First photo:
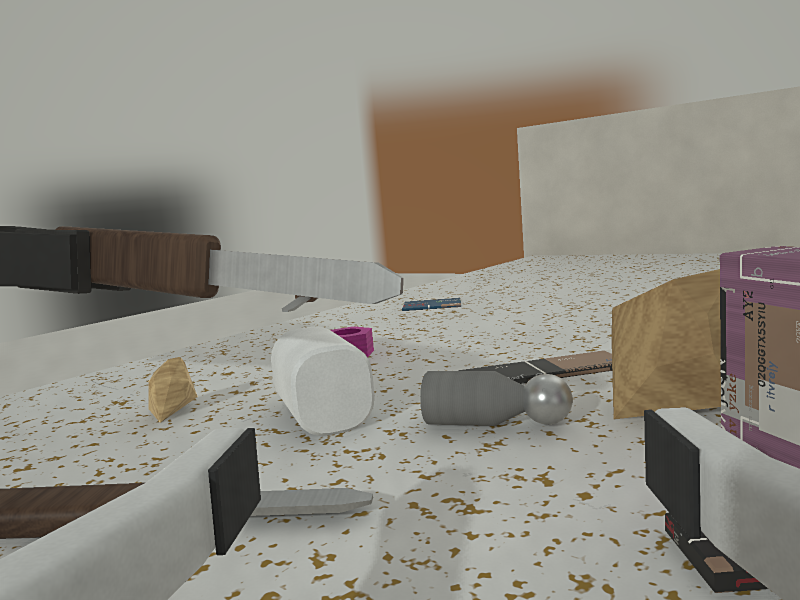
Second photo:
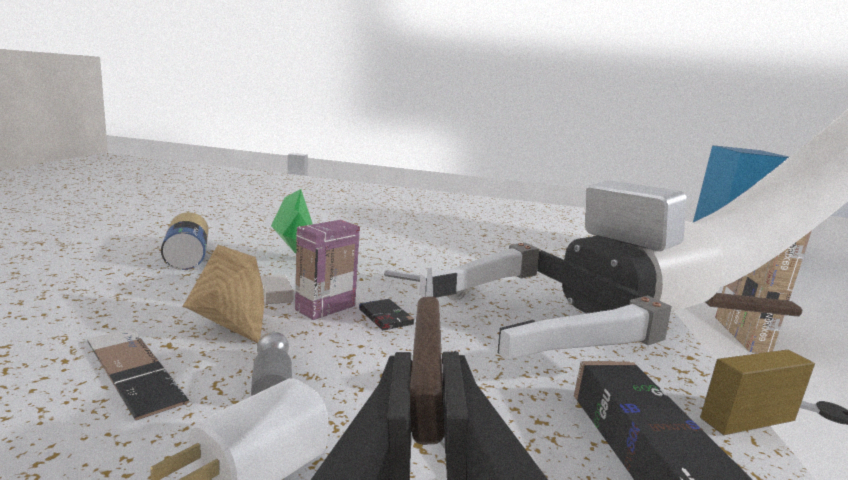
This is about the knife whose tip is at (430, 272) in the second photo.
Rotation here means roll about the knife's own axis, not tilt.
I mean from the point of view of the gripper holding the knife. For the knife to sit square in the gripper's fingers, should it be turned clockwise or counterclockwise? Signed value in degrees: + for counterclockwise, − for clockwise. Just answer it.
-3
